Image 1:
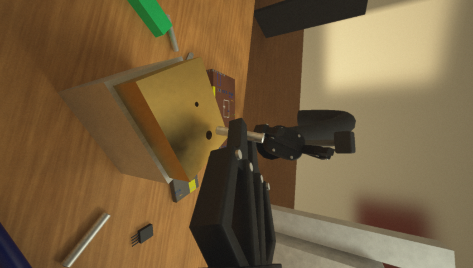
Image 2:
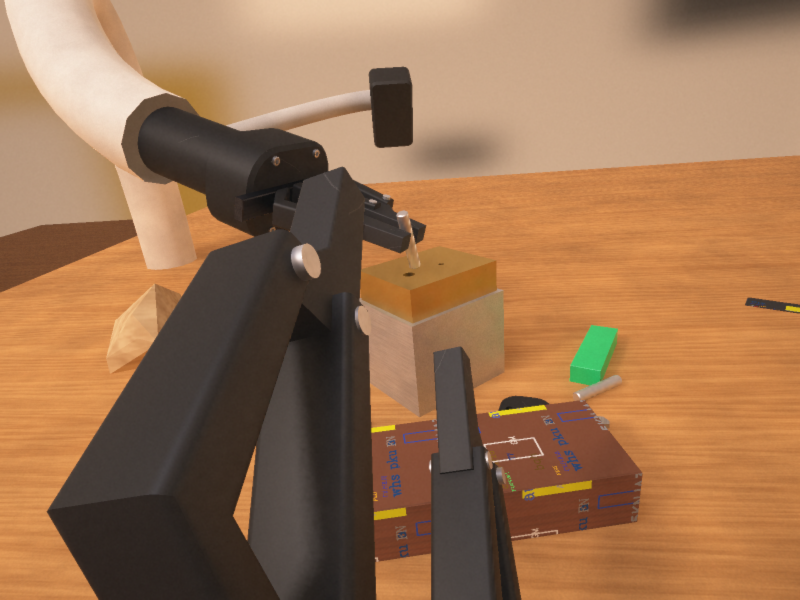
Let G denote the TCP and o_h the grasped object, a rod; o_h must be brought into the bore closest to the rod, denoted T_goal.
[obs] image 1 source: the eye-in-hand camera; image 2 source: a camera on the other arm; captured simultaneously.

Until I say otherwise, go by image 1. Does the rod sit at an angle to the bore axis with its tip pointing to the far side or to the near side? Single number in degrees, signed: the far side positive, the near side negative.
-15

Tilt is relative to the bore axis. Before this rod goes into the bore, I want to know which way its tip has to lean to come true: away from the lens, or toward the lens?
Away from the lens

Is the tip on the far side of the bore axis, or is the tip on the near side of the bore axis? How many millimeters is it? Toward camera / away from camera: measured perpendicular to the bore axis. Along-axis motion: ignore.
2.2 mm to the far side

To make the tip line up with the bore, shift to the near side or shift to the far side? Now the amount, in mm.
2.2 mm to the near side

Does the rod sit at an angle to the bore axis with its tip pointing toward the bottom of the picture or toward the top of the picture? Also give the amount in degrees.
9° up

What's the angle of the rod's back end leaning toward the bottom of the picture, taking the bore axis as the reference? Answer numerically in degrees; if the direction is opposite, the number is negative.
9

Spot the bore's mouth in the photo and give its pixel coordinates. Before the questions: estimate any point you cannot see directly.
(209, 135)

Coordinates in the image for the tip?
(217, 130)

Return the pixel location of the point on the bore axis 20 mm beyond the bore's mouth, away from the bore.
(233, 135)

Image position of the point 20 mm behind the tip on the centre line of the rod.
(244, 135)

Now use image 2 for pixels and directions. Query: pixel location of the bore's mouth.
(409, 274)

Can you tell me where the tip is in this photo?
(415, 266)

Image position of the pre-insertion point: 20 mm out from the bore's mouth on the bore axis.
(406, 239)

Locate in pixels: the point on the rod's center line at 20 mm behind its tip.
(407, 235)

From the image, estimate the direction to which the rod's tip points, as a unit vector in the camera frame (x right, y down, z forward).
[0.21, 0.78, 0.59]

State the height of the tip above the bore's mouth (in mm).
5.1

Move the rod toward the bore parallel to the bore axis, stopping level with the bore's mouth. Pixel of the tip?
(415, 275)

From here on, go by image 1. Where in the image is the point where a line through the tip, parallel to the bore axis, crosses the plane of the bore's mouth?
(211, 129)

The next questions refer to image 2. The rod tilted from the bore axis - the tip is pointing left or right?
Right

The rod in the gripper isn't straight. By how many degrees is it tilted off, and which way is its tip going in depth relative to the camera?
16°, tip away from the camera

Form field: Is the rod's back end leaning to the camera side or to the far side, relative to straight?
The back end leans 16° to the camera side.
